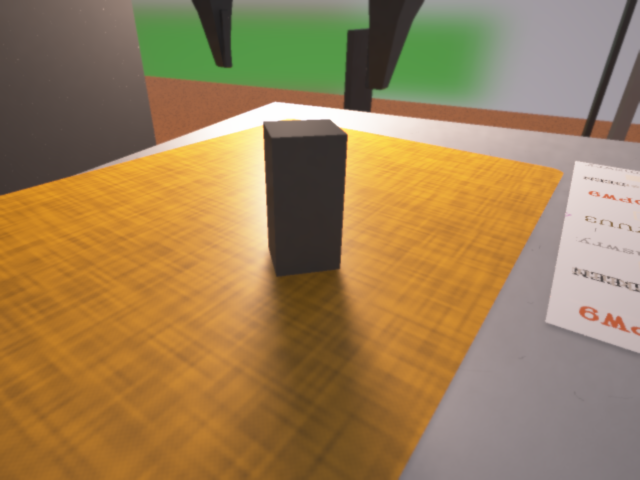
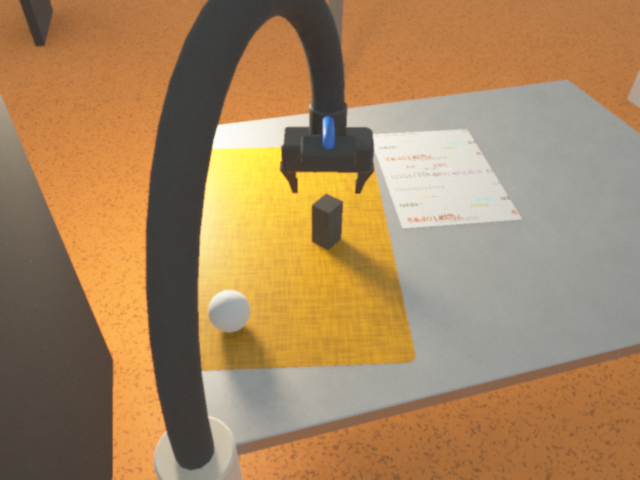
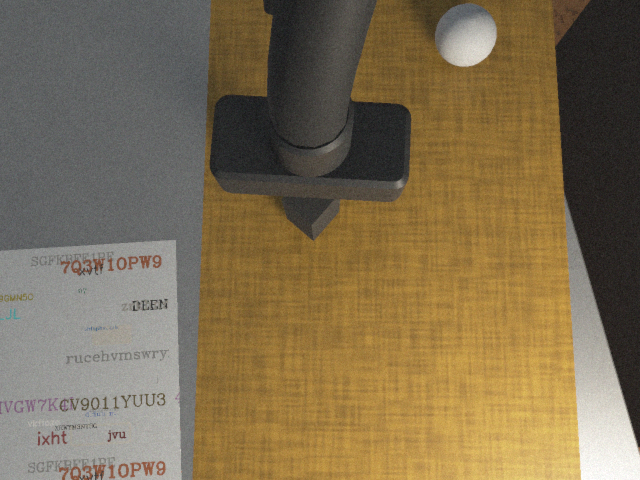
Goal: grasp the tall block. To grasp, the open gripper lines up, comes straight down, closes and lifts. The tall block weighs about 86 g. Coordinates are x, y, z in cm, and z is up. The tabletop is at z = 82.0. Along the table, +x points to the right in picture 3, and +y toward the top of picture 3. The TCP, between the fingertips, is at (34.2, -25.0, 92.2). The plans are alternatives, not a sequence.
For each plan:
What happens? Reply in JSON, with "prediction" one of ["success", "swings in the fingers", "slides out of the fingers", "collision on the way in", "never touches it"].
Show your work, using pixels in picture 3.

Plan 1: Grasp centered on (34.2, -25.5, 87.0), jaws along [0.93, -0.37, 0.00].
Open fingertips: (268, 184) and (359, 220)
Their height above the table: 5.0 cm
Way in: clear.
The fingers overlap it by 2.7 cm from their tips.
Width at the pads: 3.5 cm
Once gripped, the pads press on it about 20° from head-on.
Weight: about 86 g
Center of mass: (312, 206), 0.2 cm horizontally from the middle of where it's gripped
The pads can hold that.
Answer: {"prediction": "success"}

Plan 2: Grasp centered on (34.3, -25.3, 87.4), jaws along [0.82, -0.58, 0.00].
Open fingertips: (275, 170) and (356, 225)
Their height above the table: 5.4 cm
Way in: clear.
The fingers overlap it by 2.4 cm from their tips.
Width at the pads: 3.3 cm
Once gripped, the pads press on it about 5° from head-on.
Weight: about 86 g
Center of mass: (312, 206), 0.5 cm horizontally from the middle of where it's gripped
The pads can hold that.
Answer: {"prediction": "success"}

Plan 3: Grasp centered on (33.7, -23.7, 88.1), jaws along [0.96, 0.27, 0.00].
Open fingertips: (260, 191) and (355, 165)
Their height above the table: 6.1 cm
Way in: clear.
The fingers overlap it by 1.7 cm from their tips.
They meet a corner or a slope.
That's too steep for friction to hold.
Answer: {"prediction": "slides out of the fingers"}

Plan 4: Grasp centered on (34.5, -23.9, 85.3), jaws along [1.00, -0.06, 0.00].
Open fingertips: (271, 185) and (365, 191)
Their height above the table: 3.3 cm
Way in: clear.
The fingers overlap it by 4.5 cm from their tips.
They meet a corner or a slope.
That's too steep for friction to hold.
Answer: {"prediction": "slides out of the fingers"}

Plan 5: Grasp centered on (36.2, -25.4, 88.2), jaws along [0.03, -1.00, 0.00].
Open fingertips: (336, 148) and (339, 246)
Their height above the table: 6.2 cm
Way in: clear.
The fingers overlap it by 1.5 cm from their tips.
They meet a corner or a slope.
That's too steep for friction to hold.
Answer: {"prediction": "slides out of the fingers"}
